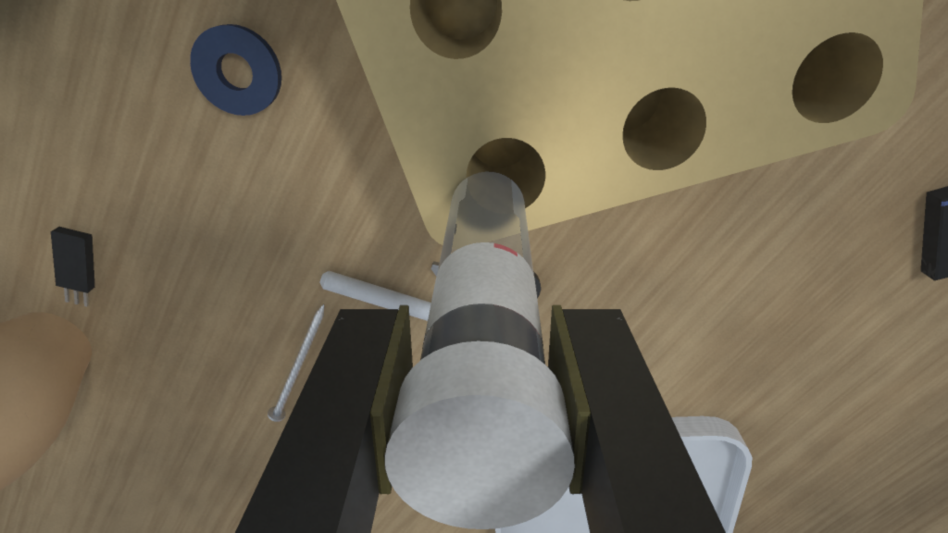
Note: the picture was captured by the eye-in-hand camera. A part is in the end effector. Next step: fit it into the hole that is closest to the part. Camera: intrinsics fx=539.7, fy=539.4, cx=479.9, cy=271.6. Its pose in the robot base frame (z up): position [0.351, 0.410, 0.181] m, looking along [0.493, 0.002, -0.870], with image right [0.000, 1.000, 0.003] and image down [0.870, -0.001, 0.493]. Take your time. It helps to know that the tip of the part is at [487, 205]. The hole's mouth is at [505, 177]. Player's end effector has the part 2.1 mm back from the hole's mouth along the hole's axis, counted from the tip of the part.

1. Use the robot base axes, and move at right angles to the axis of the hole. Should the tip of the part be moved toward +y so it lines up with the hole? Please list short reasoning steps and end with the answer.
Move to the right ≈ 5.3 mm, along [-0.09, 1.00, 0.00]
Move away from the viewer ≈ -6.7 mm, along [1.00, 0.09, 0.00]
y: 5.3 × 1.0 + -6.7 × 0.09 = 4.7 mm
So: yes

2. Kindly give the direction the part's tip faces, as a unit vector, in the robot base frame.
[0.02, 0.03, -1.00]

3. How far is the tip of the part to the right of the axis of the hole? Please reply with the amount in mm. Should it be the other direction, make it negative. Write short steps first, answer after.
Tip at [487, 205], hole at [505, 177]
Gap along the axis ≈ 2.1 mm
Pushed straight in, it lands at [487, 202]
Its miss has a component of 20.2 px to the left
Scale that way ≈ 3.82 px/mm
Offset = 20.2 / 3.82 = 5.3 mm
So: -5.3

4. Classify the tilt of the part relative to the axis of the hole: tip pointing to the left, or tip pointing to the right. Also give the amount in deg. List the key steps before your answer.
Tip at [487, 205]
50 mm back along its center line: [484, 307]
If it were straight, that would be at [491, 312]
The difference has a component of 6.9 px to the left
At about 5.52 px/mm, that's 6.9 / 5.52 = 1.3 mm
Its back end leans asin(1.3 / 50) = 1° that way, so its tip points to the right
So: 1° right

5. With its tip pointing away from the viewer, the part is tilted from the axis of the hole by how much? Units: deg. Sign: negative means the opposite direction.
1

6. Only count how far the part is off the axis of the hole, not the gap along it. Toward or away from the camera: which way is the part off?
Away from the camera

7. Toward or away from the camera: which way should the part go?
Toward the camera

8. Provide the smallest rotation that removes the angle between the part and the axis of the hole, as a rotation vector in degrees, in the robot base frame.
[-2, 1, 0]

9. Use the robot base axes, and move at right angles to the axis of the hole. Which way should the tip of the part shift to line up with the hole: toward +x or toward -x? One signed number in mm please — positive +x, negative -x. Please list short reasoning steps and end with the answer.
Move to the right ≈ 5.3 mm, along [-0.09, 1.00, 0.00]
Move away from the viewer ≈ -6.7 mm, along [1.00, 0.09, 0.00]
x: 5.3 × -0.09 + -6.7 × 1.0 = -7.2 mm
So: -7.2

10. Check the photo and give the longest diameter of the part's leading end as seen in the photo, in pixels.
66

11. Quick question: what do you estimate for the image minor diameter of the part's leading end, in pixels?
61

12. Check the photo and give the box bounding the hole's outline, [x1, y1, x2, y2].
[466, 137, 545, 213]

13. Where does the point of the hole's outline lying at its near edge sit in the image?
[503, 137]

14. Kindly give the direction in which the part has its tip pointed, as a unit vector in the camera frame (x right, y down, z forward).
[0.02, -0.48, 0.88]
